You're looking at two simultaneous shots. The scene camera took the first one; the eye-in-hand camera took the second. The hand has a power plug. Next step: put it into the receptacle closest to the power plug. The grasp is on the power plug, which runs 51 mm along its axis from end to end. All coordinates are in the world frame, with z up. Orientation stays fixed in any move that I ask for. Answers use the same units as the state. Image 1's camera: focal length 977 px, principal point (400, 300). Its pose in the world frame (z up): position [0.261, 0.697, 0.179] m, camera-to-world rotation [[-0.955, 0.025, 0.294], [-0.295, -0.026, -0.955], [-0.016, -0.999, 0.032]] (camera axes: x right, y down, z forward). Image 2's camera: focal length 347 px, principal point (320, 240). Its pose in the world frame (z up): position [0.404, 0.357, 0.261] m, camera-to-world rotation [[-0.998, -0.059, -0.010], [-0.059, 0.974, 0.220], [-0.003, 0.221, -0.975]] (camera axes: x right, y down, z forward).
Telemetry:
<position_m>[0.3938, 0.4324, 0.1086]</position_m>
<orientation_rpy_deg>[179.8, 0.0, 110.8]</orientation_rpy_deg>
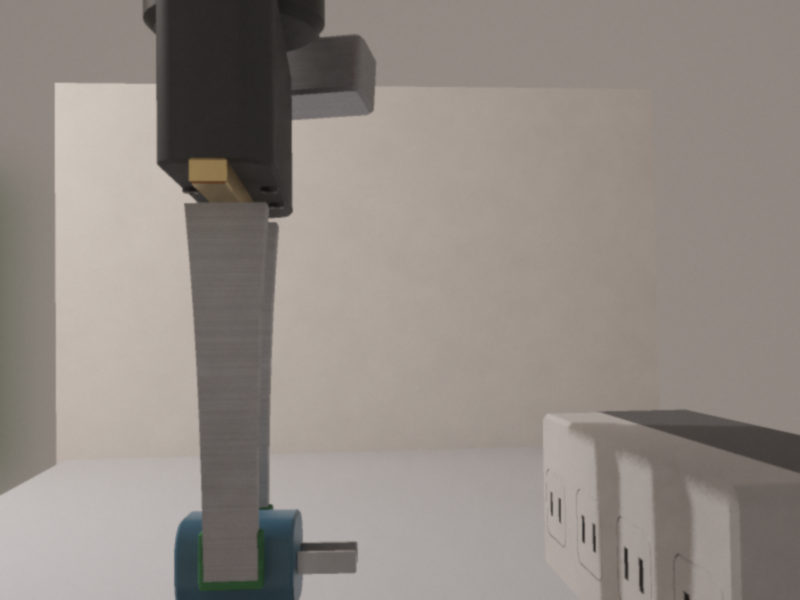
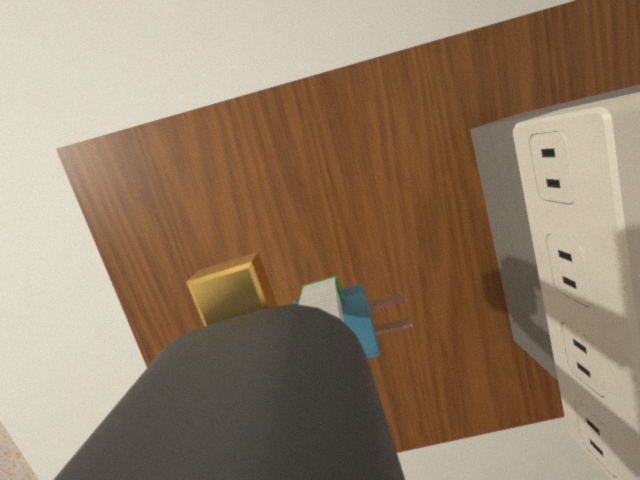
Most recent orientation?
[179.8, 0.0, 110.8]
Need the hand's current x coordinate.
0.3938
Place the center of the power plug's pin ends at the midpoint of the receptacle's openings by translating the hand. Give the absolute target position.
[0.3284, 0.4072, 0.1133]
